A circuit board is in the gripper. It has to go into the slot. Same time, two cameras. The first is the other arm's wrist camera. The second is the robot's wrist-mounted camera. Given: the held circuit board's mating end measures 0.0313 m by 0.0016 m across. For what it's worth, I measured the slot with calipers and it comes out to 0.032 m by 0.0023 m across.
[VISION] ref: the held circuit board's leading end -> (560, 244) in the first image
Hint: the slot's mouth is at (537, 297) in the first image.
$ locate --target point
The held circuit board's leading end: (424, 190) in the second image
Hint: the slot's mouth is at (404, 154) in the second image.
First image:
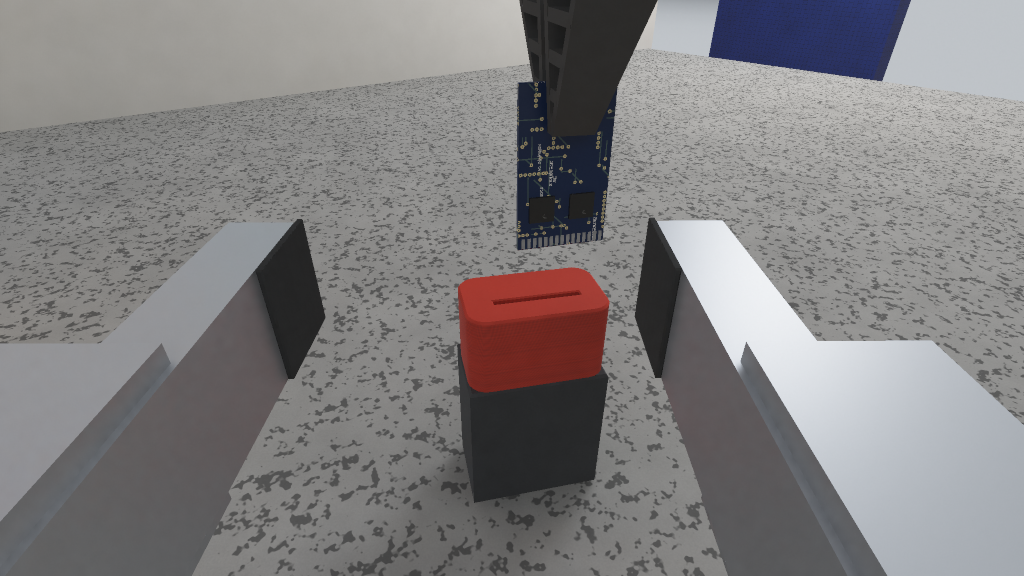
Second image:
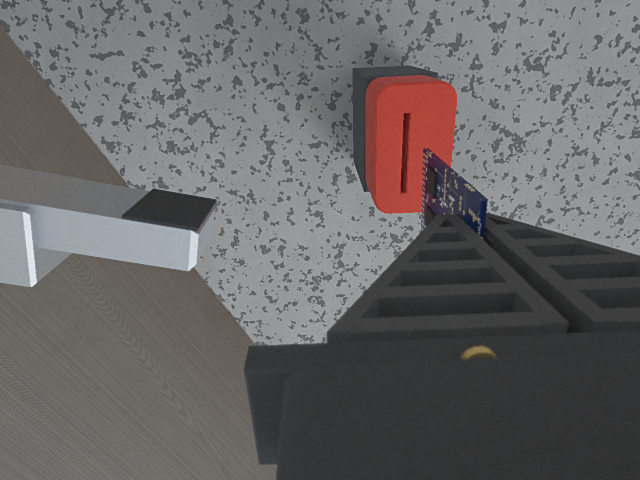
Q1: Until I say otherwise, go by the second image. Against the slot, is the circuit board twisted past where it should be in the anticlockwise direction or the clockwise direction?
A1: anticlockwise
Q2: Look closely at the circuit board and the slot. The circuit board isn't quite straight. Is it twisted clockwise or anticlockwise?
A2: anticlockwise
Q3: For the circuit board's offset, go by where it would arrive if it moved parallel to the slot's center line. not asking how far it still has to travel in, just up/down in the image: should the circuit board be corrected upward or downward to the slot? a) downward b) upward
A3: b
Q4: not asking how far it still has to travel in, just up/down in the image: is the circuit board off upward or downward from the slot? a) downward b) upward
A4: a
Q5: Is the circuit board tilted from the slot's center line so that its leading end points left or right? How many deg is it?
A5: left, 1 degree
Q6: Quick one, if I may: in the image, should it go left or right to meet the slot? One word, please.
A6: left
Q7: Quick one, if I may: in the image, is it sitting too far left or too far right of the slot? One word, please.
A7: right
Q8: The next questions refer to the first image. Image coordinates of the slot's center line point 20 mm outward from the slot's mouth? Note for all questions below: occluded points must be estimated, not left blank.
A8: (539, 247)
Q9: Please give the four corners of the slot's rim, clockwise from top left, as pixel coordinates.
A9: (492, 300), (578, 290), (580, 294), (494, 304)
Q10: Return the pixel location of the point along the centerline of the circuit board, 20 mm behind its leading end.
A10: (563, 190)
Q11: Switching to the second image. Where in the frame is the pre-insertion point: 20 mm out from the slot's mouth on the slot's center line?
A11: (416, 168)
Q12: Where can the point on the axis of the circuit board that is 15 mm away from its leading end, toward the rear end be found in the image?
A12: (435, 204)
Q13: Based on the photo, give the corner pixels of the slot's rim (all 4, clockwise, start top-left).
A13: (403, 113), (409, 113), (406, 192), (400, 193)
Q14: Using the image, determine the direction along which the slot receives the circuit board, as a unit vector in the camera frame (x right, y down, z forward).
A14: [-0.02, -0.43, 0.90]
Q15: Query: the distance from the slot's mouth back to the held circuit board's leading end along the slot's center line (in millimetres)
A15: 18.5 mm
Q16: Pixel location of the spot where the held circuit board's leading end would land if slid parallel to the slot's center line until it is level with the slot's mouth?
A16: (413, 175)
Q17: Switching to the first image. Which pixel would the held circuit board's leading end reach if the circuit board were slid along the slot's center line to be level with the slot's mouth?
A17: (557, 289)
